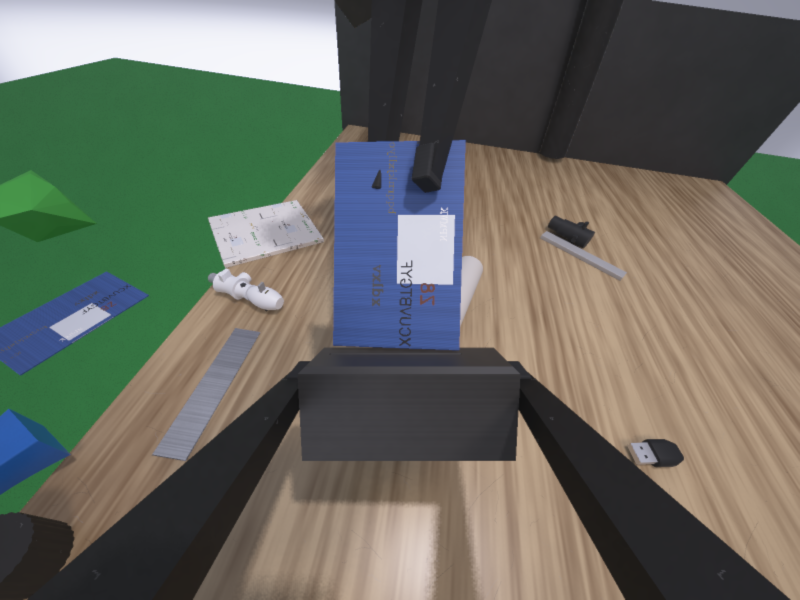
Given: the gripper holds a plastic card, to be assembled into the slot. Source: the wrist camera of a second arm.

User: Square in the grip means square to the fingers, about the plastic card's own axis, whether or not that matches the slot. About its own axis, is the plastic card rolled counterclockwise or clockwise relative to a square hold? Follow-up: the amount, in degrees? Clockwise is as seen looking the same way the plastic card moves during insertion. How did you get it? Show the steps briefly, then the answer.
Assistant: Across its tip, its midline runs from (336, 345) to (455, 350)
Square in the fingers, that would run from (351, 341) to (449, 355)
So it's rolled about 28° counterclockwise
=> 28° counterclockwise

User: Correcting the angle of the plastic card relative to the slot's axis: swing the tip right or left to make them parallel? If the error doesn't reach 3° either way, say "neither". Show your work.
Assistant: Tip at (395, 348)
50 mm back along its center line: (397, 229)
If it were straight, that would be at (394, 227)
The difference has a component of 3.2 px right
At about 2.43 px/mm, that's 3.2 / 2.43 = 1.3 mm
Its back end leans asin(1.3 / 50) = 1° that way, so its tip points left
=> neither

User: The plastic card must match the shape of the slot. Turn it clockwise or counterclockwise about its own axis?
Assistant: Counterclockwise

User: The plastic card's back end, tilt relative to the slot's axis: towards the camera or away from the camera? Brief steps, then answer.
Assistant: If it were straight, the plastic card would be seen about 74° from end-on
It's seen about 80° from end-on
Its back end leans 80 - 74 = 6° away from the camera, so its tip points towards the camera
=> Away

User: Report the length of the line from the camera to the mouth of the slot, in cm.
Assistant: 13.1 cm

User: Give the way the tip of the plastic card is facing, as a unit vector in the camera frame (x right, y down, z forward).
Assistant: [-0.02, 1.00, 0.04]

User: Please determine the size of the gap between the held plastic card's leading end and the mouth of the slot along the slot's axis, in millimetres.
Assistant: 1.7

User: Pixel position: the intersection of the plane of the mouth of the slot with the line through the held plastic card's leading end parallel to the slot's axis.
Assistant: (395, 351)

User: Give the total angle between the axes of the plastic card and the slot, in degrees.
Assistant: 6
